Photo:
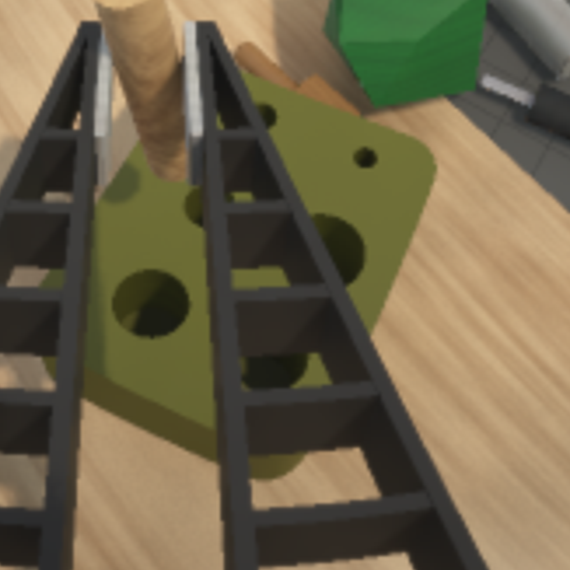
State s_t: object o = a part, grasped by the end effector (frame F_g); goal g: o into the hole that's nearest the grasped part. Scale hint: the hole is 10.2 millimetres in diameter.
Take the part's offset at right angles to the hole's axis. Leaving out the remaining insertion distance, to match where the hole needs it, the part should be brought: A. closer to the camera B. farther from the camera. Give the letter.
B
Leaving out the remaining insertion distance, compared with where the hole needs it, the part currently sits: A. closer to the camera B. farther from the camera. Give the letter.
A
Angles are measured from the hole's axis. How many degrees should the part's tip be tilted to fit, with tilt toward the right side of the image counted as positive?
-9°
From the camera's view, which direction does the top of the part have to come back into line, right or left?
Right
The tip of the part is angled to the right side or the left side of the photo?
It is angled to the right side.
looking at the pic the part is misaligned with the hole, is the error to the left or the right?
to the left
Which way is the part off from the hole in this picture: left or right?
left
